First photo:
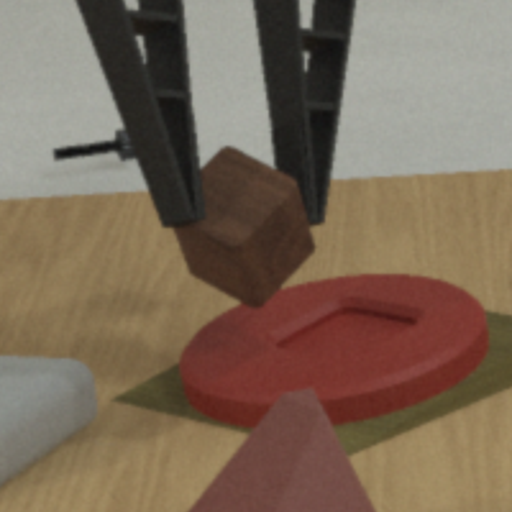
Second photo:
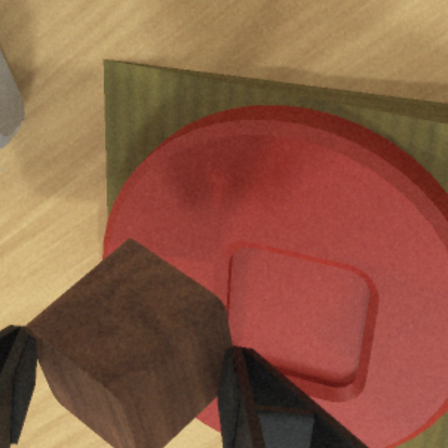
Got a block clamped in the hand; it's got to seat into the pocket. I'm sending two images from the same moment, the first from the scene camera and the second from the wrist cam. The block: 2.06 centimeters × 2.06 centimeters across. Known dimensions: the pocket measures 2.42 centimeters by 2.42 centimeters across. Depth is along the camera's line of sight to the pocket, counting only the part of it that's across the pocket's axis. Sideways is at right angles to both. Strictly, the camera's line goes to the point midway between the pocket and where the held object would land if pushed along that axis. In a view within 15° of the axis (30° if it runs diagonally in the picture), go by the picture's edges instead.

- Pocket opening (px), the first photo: (345, 326)
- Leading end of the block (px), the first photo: (252, 258)
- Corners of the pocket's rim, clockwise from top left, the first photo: (266, 339), (343, 298), (424, 313), (348, 357)
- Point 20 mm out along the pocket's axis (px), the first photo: (330, 240)
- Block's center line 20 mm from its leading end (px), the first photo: (231, 198)
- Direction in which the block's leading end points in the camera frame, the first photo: [0.10, 0.56, 0.82]
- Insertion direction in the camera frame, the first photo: [0.12, 0.90, 0.42]
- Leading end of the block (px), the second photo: (183, 309)
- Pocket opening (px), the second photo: (290, 324)
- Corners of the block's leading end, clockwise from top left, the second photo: (124, 233), (225, 300), (239, 383), (148, 317)
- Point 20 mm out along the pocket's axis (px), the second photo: (251, 393)
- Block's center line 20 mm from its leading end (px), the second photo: (88, 395)
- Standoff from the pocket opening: 18.9 mm
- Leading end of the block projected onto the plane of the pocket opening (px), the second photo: (226, 249)
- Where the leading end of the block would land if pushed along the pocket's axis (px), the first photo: (268, 340)
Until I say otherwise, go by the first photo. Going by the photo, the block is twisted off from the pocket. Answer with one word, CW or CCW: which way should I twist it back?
CCW
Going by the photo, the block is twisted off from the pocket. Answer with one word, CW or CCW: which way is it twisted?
CW
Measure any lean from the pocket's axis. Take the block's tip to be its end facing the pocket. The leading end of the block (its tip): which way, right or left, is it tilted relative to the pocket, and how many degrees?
Right, 4°
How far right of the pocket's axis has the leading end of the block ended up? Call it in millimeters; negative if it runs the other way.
-16.8
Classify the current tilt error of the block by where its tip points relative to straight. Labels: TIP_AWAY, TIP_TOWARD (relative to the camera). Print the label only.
TIP_AWAY
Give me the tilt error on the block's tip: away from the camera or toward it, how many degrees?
Away from the camera, 30°
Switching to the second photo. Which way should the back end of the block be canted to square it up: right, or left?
It should be canted right.
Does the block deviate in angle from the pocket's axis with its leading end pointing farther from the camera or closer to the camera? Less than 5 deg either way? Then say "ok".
Closer
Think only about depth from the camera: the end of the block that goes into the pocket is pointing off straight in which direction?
Toward the camera
